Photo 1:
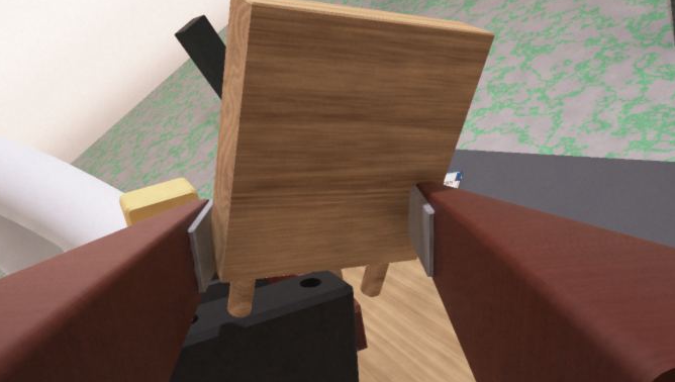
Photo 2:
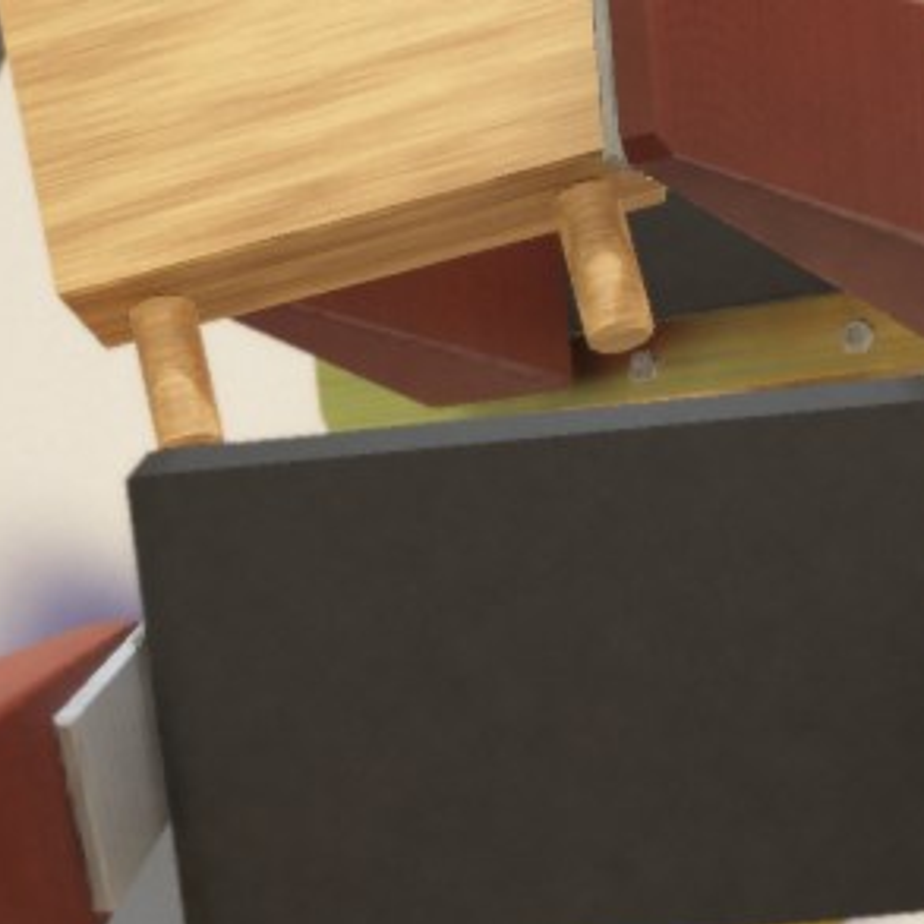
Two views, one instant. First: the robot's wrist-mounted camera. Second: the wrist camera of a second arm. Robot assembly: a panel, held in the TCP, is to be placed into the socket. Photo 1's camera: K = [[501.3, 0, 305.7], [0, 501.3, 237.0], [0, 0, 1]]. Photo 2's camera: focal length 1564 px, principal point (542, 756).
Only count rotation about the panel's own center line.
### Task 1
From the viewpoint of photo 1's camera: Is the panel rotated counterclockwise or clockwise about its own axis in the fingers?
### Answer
counterclockwise
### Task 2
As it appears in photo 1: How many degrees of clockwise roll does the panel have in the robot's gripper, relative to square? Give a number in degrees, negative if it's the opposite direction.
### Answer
-24
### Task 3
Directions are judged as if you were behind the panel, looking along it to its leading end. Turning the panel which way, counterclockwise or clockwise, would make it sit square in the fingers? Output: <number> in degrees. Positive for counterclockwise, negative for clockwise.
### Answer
-24
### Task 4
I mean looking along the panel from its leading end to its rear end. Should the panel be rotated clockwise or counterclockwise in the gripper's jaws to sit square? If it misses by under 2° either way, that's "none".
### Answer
counterclockwise
